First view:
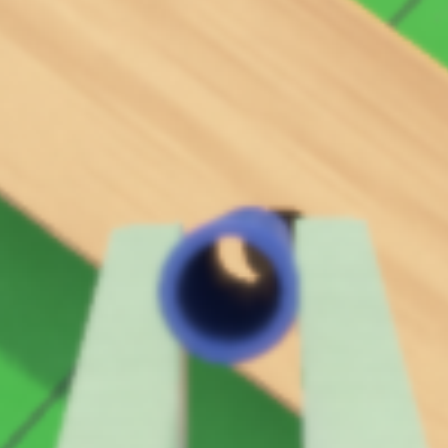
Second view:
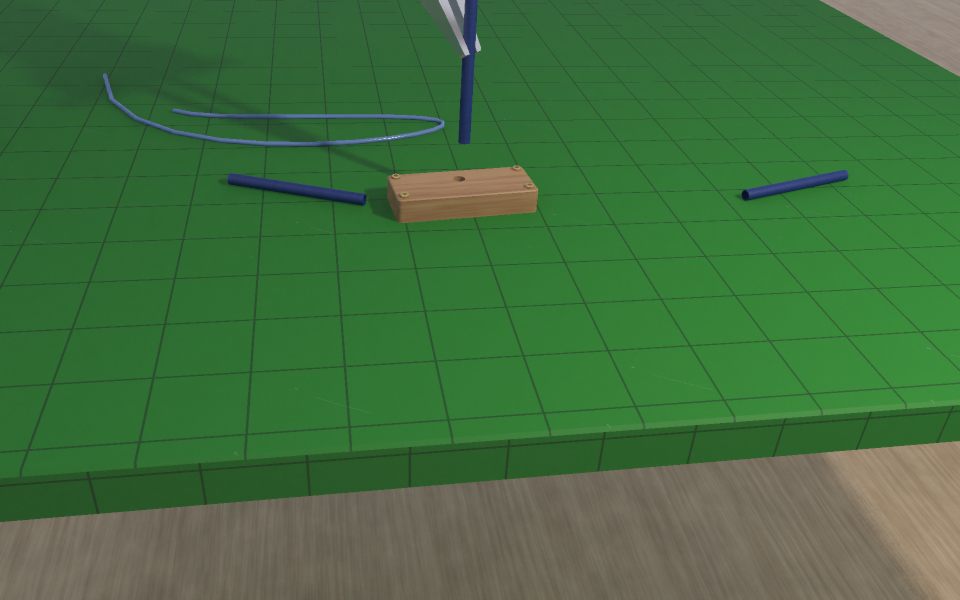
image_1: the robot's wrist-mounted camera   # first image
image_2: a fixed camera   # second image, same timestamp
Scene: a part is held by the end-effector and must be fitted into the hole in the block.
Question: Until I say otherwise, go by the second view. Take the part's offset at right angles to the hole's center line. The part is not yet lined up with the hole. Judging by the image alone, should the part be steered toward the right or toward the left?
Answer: Toward the left
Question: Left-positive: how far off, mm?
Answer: -2.4 mm
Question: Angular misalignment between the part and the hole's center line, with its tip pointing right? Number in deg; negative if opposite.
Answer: 0
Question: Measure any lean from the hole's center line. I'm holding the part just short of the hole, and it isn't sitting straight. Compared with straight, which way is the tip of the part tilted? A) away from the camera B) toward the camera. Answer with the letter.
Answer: B
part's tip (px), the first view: [250, 247]
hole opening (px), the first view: [281, 246]
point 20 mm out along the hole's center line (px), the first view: [287, 248]
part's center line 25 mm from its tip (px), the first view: [247, 254]
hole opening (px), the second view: [458, 178]
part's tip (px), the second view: [464, 142]
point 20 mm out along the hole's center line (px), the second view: [460, 151]
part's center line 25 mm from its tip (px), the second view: [466, 106]
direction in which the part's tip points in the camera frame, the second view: [-0.06, 0.85, 0.52]
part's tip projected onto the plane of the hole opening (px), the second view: [462, 177]
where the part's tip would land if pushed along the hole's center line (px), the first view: [247, 245]
